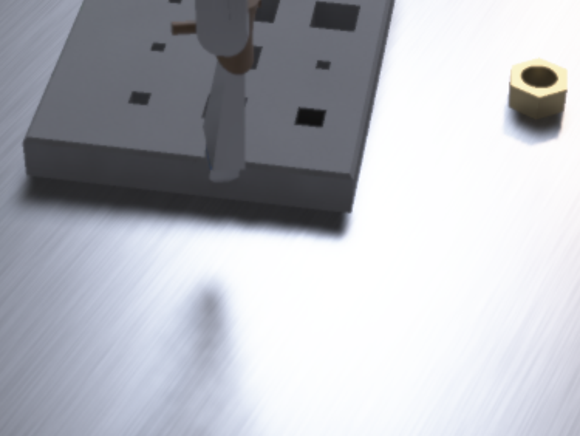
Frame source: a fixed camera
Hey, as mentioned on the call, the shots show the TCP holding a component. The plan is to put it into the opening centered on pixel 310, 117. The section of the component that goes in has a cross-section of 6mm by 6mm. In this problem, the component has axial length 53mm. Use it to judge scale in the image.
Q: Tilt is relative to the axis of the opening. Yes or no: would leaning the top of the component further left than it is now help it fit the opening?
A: yes
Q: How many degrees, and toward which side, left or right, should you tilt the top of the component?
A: 5 degrees, left
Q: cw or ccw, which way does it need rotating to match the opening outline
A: cw
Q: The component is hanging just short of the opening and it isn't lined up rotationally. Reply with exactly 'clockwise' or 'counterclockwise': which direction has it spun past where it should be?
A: counterclockwise
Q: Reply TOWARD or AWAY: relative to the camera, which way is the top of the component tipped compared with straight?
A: TOWARD
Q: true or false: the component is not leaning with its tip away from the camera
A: false
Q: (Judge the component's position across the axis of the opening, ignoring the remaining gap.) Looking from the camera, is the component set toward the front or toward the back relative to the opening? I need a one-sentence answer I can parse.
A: It is set toward the front.
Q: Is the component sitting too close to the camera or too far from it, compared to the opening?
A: Too close
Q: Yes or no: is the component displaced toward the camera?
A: Yes
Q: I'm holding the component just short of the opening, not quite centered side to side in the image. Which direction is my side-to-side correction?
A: Rightward.
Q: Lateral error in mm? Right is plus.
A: -19 mm
